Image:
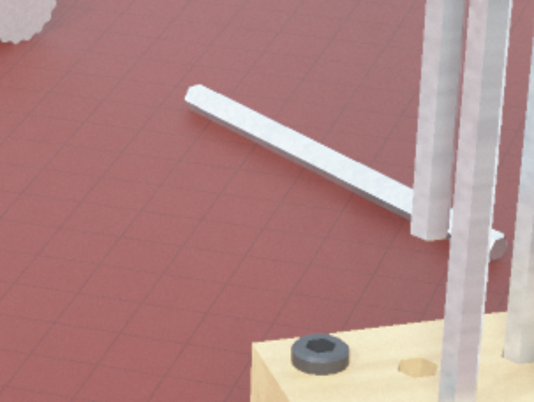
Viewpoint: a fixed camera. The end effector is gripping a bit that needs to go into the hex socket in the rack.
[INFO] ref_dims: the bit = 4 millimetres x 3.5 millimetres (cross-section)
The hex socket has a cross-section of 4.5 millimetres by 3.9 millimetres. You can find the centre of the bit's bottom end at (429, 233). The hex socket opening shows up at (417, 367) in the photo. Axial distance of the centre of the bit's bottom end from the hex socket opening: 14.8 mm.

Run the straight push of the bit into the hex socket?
Yes. It's lined up and straight, so guide it straight in.
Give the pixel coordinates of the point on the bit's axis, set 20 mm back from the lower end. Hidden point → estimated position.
(443, 37)
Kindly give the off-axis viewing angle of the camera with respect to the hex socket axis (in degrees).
62 deg
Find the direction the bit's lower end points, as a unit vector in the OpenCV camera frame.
[0.00, 0.82, 0.57]
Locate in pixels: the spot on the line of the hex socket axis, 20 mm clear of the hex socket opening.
(431, 185)
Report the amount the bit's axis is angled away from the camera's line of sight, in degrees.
65 deg
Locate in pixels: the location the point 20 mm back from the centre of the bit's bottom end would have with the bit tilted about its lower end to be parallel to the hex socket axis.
(444, 38)
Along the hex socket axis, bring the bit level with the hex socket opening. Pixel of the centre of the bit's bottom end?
(419, 367)
